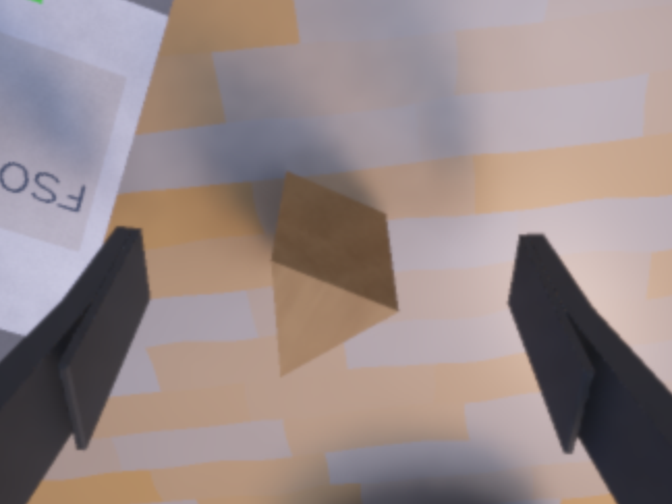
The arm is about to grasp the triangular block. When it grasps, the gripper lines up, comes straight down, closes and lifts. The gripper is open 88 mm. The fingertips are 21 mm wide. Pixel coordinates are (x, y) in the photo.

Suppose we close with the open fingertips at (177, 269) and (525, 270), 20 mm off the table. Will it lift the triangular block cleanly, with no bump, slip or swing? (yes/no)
yes
